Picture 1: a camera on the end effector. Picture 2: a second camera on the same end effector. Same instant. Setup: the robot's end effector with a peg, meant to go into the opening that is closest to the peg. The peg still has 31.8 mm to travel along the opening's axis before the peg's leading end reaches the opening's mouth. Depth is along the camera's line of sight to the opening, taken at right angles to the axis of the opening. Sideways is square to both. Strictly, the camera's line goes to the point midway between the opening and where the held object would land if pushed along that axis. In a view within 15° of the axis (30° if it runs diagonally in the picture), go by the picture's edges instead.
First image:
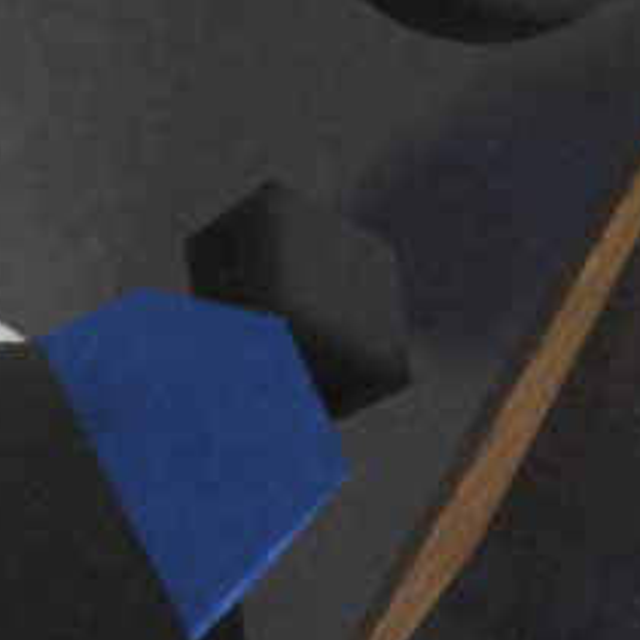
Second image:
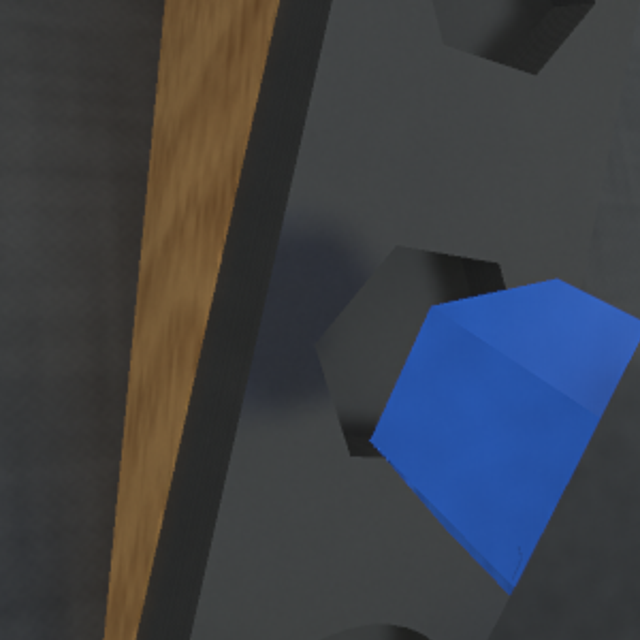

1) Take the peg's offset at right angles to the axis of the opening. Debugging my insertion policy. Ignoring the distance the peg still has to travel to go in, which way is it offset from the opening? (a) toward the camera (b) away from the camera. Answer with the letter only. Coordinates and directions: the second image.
a

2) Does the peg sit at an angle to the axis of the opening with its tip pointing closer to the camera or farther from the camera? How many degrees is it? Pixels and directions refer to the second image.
1 degree farther

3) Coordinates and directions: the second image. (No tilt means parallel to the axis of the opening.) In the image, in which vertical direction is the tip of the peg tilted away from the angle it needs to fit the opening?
Up

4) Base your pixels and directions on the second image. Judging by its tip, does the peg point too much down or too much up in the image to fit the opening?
up

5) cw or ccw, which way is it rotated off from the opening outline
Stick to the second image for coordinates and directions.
ccw

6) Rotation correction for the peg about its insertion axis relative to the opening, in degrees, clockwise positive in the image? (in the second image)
+20
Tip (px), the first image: (203, 426)
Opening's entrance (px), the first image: (290, 309)
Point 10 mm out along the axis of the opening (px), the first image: (253, 334)
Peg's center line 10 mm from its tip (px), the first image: (161, 457)
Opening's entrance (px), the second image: (428, 355)
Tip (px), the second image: (502, 402)
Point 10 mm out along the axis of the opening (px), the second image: (460, 369)
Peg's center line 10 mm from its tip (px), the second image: (539, 430)
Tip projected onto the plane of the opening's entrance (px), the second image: (390, 354)
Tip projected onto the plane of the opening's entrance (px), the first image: (331, 333)
